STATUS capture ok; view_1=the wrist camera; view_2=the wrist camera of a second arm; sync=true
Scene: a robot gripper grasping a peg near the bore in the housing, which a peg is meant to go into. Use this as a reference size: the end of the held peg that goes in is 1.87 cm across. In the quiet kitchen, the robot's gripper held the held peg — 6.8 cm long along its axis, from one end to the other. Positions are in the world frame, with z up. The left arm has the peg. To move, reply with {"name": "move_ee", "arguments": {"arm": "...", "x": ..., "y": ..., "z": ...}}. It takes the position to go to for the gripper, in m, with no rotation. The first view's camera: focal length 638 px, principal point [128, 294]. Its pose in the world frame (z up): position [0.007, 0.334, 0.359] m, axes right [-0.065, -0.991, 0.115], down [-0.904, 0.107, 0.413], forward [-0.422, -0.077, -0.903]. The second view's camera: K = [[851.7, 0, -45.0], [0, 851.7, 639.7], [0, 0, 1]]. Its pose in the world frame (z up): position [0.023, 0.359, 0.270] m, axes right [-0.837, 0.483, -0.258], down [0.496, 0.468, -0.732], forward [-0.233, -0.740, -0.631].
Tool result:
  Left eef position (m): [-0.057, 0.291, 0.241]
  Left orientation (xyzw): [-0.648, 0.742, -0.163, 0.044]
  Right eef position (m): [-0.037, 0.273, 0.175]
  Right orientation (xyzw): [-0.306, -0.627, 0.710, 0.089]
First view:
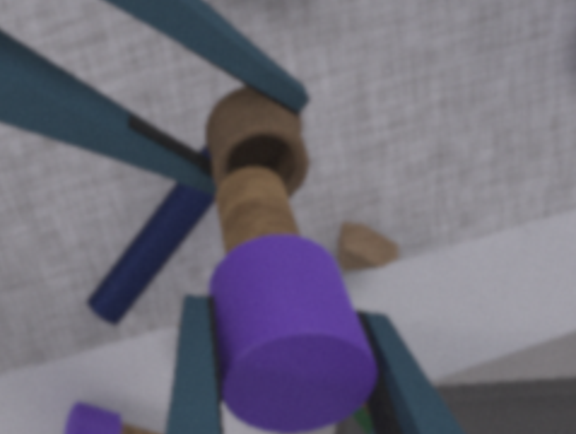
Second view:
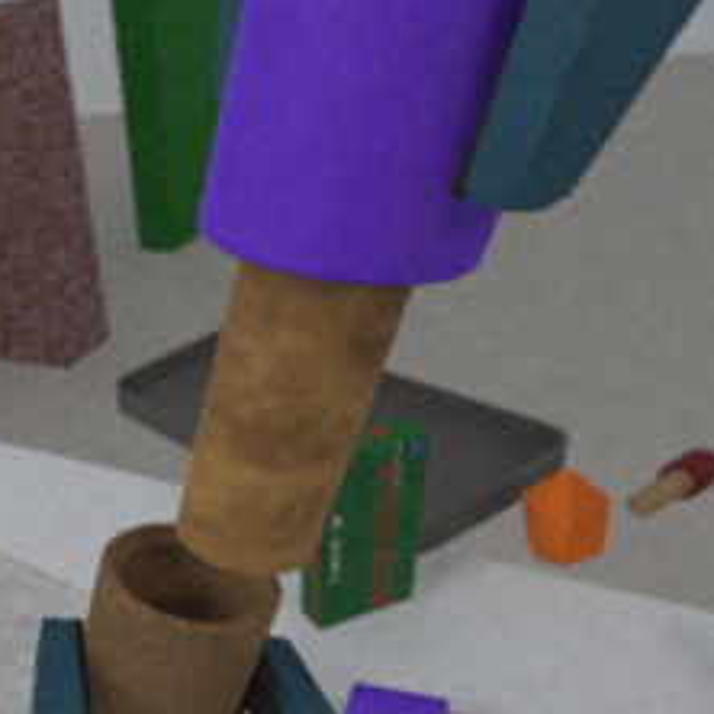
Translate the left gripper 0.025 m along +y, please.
{"name": "move_ee", "arguments": {"arm": "left", "x": -0.057, "y": 0.316, "z": 0.241}}
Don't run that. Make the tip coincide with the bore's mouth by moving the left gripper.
{"name": "move_ee", "arguments": {"arm": "left", "x": -0.051, "y": 0.287, "z": 0.236}}
